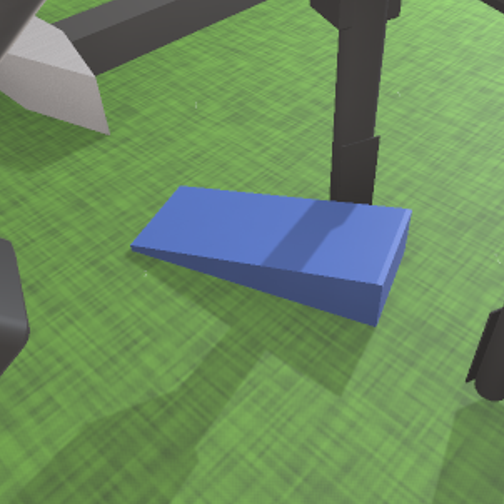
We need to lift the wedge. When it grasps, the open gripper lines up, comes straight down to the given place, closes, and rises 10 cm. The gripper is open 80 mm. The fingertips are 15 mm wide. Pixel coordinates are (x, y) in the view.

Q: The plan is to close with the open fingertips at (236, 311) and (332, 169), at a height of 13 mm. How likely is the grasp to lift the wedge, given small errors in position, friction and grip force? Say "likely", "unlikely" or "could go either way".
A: could go either way
